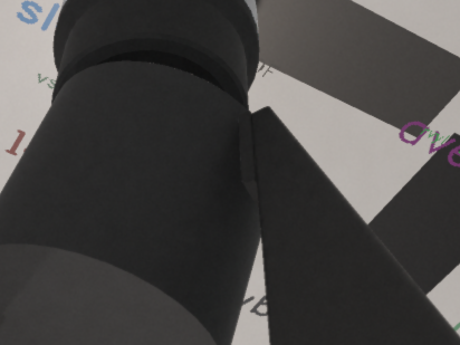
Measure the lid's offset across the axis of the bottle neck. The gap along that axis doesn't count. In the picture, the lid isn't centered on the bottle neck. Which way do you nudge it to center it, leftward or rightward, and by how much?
Leftward, 3 mm
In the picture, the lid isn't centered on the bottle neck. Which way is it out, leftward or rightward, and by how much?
Rightward, 3 mm
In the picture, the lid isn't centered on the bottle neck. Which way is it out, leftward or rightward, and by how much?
Rightward, 3 mm
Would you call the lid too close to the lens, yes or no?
Yes
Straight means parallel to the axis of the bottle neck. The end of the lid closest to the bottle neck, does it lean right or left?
It leans right.
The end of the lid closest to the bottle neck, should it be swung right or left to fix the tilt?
It should be swung left.
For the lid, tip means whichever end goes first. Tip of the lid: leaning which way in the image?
Right
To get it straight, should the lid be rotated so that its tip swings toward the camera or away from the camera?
Away from the camera
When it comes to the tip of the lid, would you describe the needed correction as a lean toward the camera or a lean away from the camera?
Away
